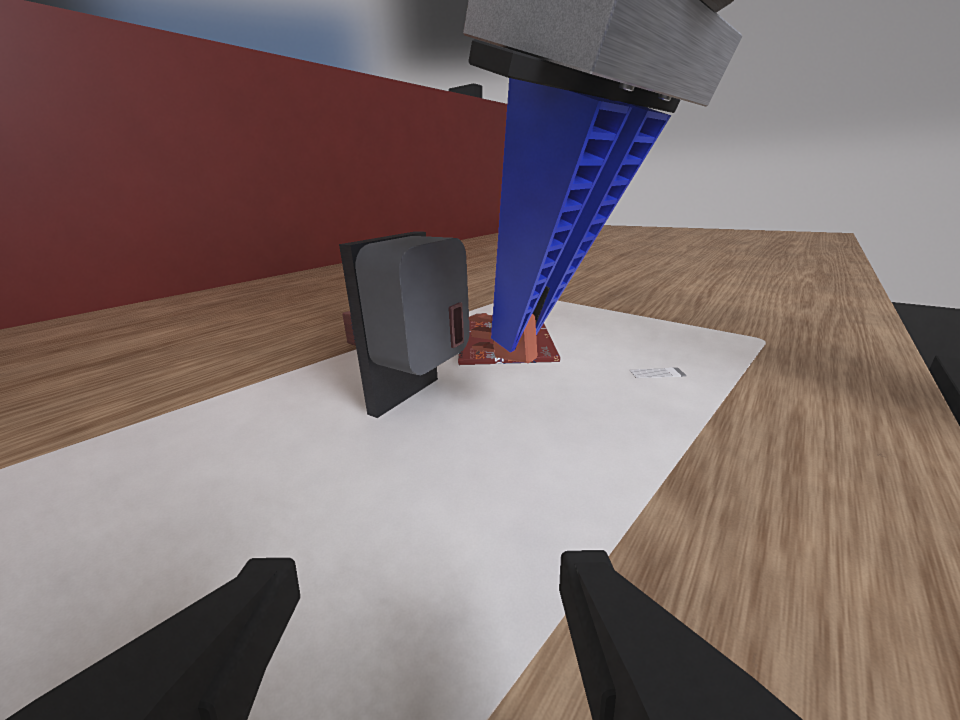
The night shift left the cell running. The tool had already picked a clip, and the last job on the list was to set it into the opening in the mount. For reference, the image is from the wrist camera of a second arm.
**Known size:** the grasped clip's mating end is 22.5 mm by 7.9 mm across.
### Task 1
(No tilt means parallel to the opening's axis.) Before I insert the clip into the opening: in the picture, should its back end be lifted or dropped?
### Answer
Dropped
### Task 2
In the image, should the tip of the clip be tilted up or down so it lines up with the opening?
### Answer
up
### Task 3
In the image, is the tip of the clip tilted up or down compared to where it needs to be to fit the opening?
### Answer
down
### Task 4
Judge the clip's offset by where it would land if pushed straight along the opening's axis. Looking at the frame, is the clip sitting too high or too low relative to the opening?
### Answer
Too low
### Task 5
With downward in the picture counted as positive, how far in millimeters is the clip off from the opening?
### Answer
+2 mm
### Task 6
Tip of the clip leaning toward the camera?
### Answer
No
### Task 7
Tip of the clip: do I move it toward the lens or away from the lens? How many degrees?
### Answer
Toward the lens, 8°
